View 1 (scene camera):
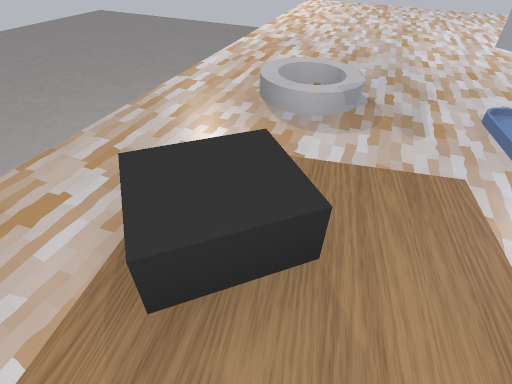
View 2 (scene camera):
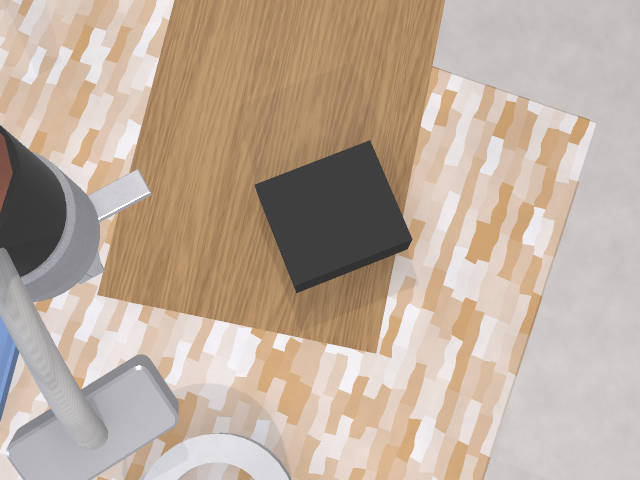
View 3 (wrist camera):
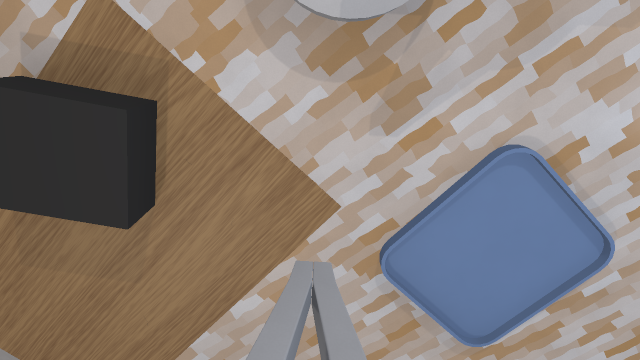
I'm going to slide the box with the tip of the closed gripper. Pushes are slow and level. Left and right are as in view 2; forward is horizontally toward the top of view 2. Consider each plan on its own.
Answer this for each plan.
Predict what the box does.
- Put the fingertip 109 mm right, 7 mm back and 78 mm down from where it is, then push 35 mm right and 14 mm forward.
It slides, and turns counterclockwise by about 15° (seen from above).
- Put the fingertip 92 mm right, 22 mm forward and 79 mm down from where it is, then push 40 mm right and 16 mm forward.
It slides along with almost no turn.
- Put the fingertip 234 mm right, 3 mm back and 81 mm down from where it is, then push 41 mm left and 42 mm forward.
It slides, and turns counterclockwise by about 10° (seen from above).
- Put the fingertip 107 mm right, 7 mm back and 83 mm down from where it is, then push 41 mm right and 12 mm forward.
It slides, and turns counterclockwise by about 20° (seen from above).
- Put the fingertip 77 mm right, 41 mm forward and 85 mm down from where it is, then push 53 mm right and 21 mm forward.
It slides, and turns clockwise by about 15° (seen from above).
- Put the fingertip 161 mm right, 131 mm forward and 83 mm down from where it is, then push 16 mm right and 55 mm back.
It slides, and turns clockwise by about 10° (seen from above).
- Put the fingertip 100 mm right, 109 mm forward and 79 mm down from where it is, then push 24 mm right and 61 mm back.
It slides, and turns counterclockwise by about 25° (seen from above).
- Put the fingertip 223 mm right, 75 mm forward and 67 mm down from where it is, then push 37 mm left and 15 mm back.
It slides along with almost no turn.
